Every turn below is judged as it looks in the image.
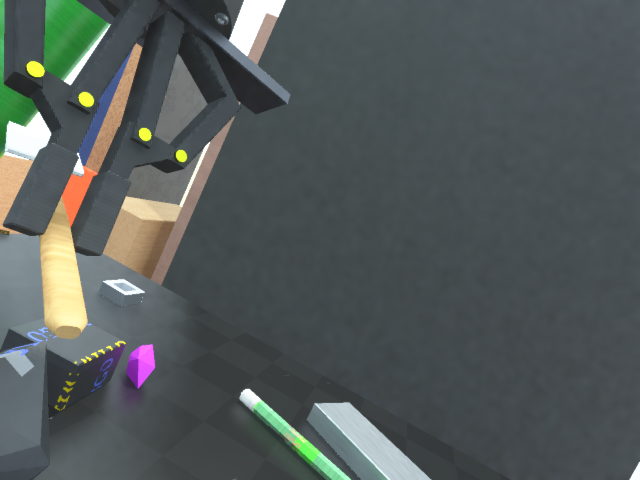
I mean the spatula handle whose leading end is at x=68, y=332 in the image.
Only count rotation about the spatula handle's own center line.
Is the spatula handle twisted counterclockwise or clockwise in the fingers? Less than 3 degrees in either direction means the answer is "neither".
counterclockwise
